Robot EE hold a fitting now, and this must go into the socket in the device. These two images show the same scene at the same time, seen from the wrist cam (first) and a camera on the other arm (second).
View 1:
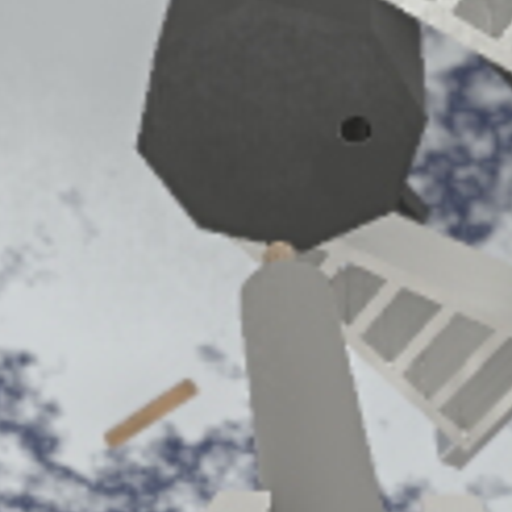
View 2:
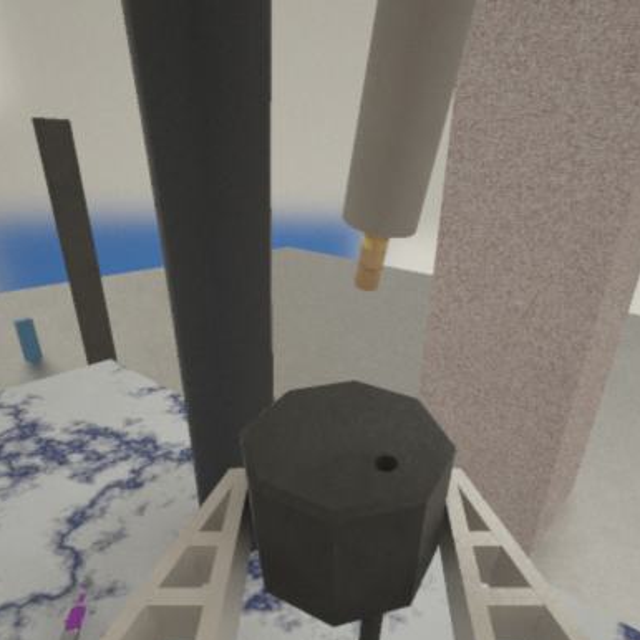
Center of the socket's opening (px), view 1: (355, 131)
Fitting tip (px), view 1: (278, 254)
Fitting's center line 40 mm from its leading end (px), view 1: (320, 498)
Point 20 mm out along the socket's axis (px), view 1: (353, 220)
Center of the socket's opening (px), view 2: (386, 462)
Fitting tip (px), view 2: (365, 285)
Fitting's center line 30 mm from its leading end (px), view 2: (421, 27)
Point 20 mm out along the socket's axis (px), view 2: (394, 357)
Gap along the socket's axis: 27.6 mm
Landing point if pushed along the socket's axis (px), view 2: (360, 434)
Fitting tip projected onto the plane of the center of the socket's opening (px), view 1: (290, 126)
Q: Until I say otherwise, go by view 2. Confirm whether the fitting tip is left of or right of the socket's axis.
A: Left
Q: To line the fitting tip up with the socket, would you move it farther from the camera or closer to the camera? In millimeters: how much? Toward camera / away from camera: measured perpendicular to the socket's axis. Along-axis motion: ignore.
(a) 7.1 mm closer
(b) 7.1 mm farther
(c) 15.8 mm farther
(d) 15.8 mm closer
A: a
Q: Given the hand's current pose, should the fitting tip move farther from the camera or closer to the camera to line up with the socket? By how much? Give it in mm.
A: Closer, 7.1 mm
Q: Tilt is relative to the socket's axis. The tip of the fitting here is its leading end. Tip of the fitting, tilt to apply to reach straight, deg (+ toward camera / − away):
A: 4°
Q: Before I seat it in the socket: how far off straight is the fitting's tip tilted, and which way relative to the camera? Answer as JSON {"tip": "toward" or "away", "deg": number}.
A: {"tip": "away", "deg": 4}
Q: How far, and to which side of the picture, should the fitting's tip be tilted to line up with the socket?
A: 9° to the right
